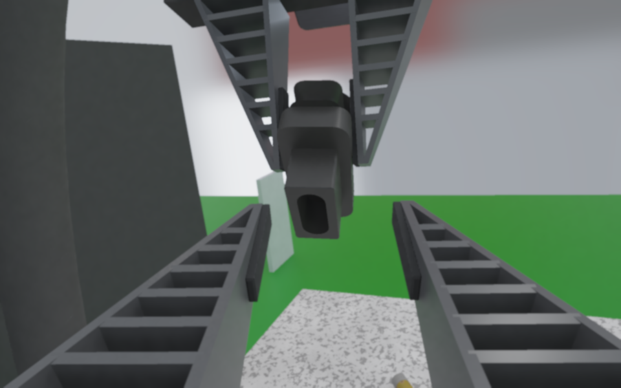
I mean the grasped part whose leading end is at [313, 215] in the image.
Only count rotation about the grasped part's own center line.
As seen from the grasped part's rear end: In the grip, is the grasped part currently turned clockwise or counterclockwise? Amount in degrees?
Counterclockwise, 7°
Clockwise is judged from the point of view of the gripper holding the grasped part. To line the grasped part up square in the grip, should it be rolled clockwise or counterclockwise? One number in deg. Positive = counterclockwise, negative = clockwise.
-7
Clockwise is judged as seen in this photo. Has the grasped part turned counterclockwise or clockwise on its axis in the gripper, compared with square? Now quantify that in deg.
Clockwise, 7°
